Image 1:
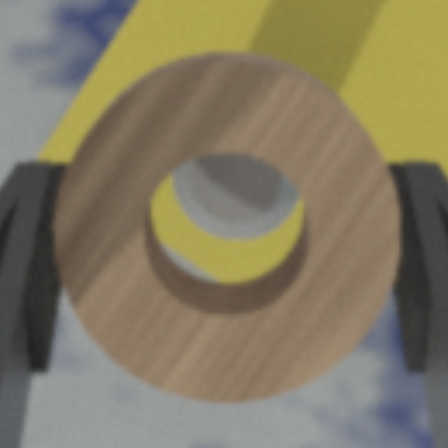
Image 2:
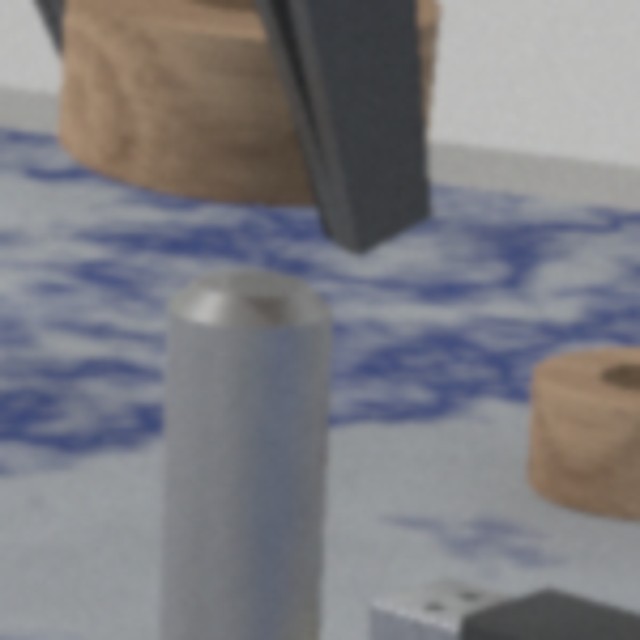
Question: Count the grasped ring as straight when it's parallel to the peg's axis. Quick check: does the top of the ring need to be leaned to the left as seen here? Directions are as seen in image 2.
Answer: Yes.
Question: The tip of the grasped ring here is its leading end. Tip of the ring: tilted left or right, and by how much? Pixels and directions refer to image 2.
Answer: Left by 3°
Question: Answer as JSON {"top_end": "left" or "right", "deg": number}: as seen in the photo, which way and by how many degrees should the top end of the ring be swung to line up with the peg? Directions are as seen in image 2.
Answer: {"top_end": "left", "deg": 3}
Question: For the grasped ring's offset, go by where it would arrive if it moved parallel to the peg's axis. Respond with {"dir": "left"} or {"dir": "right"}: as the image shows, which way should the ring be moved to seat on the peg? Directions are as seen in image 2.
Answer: {"dir": "right"}
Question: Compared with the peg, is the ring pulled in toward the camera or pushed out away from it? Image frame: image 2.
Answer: Pulled in
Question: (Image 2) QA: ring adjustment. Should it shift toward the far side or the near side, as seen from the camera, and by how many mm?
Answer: Far side, 1 mm
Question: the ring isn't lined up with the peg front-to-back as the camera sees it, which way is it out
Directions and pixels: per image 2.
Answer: forward, toward the camera
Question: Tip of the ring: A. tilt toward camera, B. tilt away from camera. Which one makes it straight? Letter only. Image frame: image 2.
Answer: A
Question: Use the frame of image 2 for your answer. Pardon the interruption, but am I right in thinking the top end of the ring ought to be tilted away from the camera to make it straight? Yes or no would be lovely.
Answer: Yes
